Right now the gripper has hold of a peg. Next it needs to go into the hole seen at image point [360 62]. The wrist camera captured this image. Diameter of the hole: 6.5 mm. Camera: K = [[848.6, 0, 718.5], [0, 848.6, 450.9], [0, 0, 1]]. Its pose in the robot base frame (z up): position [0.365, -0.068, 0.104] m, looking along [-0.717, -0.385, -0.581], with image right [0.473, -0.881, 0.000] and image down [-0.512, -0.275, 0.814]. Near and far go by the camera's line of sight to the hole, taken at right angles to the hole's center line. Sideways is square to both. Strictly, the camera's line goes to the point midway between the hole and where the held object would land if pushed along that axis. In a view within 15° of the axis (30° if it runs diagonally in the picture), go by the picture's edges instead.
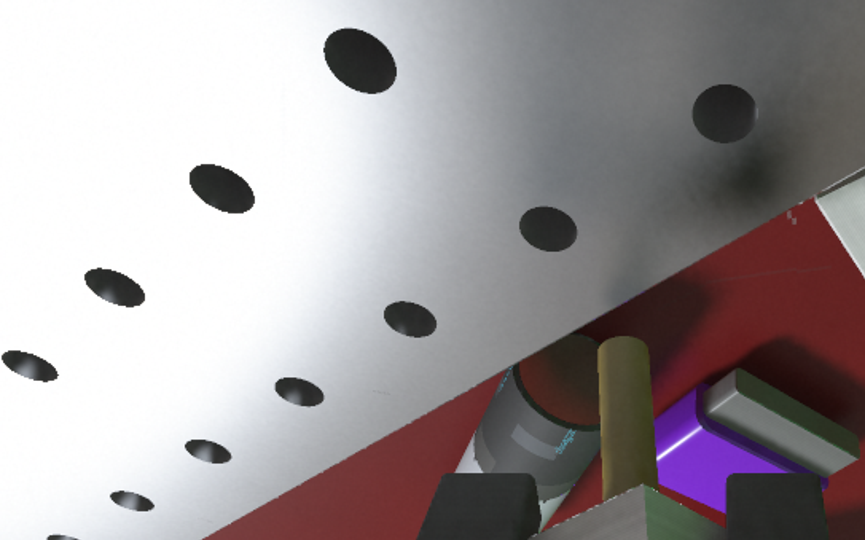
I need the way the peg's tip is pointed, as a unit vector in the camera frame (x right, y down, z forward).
[-0.10, -0.84, 0.53]
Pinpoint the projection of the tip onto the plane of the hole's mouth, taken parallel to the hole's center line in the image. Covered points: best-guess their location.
[625, 326]
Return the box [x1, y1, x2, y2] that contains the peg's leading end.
[597, 336, 648, 367]
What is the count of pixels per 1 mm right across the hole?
11.8
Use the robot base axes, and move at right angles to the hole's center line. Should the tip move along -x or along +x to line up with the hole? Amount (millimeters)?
20.9 mm +x
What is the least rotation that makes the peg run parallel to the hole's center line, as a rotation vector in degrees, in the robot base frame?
[-7, 0, 0]
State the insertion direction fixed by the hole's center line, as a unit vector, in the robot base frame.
[0.00, 0.00, -1.00]
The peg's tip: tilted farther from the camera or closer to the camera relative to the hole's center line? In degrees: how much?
1.3° closer
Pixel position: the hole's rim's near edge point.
[361, 30]
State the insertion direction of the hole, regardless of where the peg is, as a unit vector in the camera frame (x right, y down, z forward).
[0.00, -0.81, 0.58]
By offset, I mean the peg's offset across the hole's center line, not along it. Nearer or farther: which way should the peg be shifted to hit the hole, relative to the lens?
Nearer
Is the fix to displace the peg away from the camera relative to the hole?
No
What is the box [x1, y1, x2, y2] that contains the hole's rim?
[323, 28, 396, 93]
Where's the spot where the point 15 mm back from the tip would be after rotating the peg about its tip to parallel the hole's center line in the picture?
[614, 450]
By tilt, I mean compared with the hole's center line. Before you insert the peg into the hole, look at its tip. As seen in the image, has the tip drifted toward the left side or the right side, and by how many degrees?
The left side, 6.9 degrees
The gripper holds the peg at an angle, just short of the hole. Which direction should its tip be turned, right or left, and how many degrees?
Right, 6.9 degrees
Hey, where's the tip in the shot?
[623, 352]
